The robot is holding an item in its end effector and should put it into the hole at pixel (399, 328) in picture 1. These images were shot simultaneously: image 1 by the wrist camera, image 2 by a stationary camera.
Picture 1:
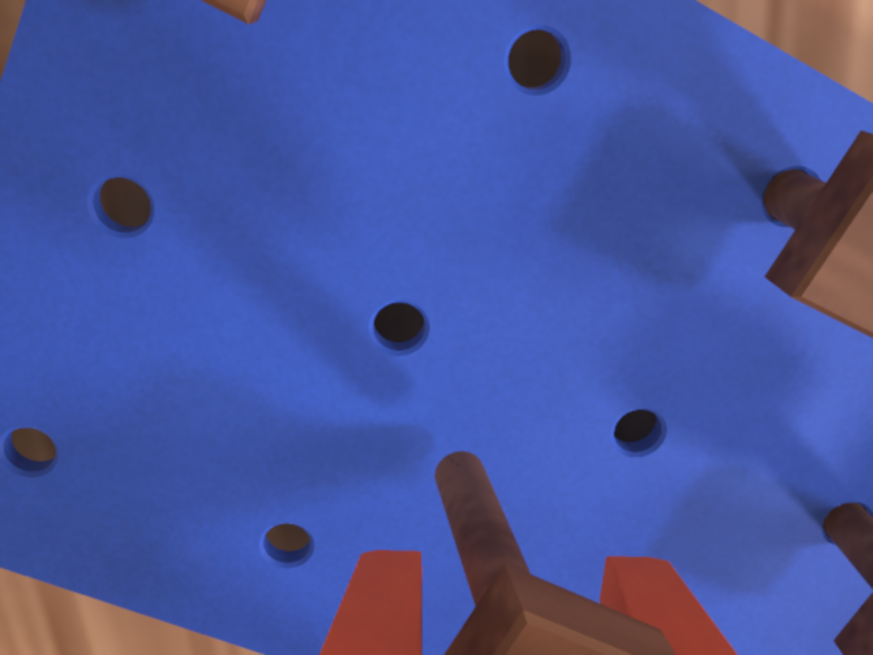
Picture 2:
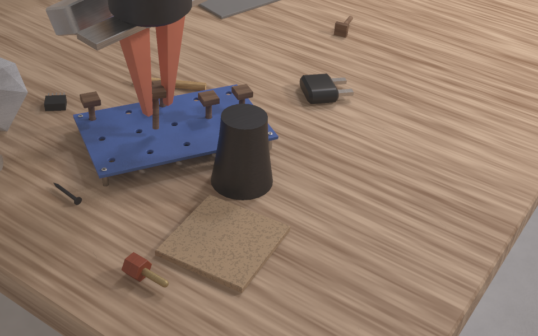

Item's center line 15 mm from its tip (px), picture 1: (488, 550)
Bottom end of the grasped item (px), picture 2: (155, 128)

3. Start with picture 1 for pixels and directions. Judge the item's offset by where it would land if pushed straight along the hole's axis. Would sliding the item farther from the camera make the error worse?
Yes

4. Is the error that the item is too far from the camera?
Yes
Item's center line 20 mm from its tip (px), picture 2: (155, 106)
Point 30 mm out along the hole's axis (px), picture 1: (408, 470)
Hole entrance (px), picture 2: (138, 131)

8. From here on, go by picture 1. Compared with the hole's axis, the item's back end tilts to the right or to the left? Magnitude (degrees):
6° right
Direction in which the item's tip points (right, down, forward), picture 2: [-0.07, 0.85, 0.52]
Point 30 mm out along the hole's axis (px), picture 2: (136, 101)
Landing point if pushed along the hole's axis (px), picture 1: (454, 442)
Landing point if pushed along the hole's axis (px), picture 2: (156, 134)
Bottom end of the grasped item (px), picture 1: (459, 473)

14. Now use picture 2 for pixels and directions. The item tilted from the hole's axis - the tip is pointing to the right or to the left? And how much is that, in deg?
2° left
